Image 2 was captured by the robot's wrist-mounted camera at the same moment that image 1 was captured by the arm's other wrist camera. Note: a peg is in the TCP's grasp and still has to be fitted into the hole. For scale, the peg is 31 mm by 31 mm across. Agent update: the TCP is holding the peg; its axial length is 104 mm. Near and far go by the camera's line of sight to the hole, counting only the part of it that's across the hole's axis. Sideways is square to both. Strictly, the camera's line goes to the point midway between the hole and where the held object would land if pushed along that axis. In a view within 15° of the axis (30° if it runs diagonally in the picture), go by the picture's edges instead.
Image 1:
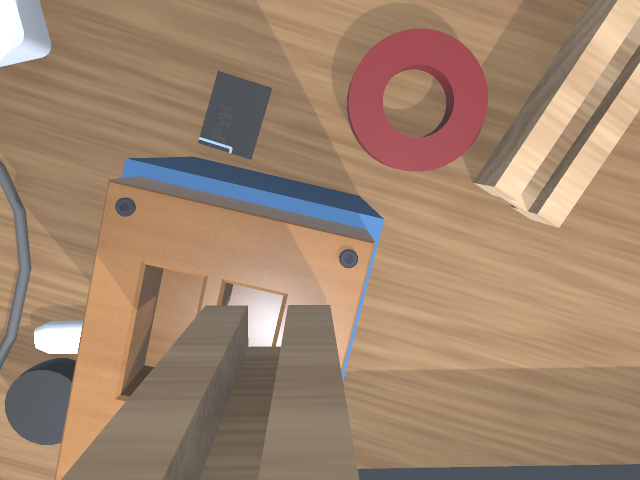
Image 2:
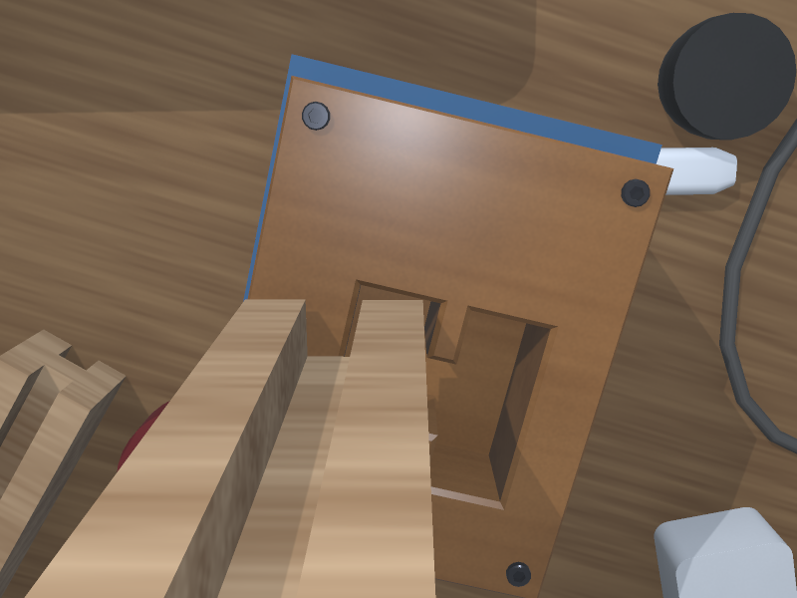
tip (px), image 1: x=268, y=365
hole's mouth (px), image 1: x=200, y=347
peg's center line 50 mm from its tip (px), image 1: x=246, y=464
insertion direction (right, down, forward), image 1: [-0.01, -0.15, 0.99]
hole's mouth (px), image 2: x=432, y=398
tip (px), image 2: x=336, y=382
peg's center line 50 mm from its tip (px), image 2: x=295, y=543
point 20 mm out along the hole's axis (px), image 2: x=436, y=444
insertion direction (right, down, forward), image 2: [0.01, -0.23, 0.97]
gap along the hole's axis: 3 mm
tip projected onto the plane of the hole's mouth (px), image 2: x=337, y=377
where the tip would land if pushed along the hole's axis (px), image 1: x=269, y=362
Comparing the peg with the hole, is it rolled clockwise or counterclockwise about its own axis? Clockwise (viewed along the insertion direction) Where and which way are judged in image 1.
counterclockwise
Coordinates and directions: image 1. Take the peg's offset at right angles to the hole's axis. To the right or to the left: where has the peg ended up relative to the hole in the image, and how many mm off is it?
To the right, 18 mm
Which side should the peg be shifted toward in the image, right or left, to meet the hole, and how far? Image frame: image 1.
Left, 18 mm
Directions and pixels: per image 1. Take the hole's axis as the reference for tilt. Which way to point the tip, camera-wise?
Toward the camera.
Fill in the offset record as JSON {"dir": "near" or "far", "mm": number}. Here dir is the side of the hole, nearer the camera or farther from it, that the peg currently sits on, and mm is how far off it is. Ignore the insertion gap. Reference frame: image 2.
{"dir": "near", "mm": 3}
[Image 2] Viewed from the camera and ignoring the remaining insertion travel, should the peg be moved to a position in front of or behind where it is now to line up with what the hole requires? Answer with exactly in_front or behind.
behind
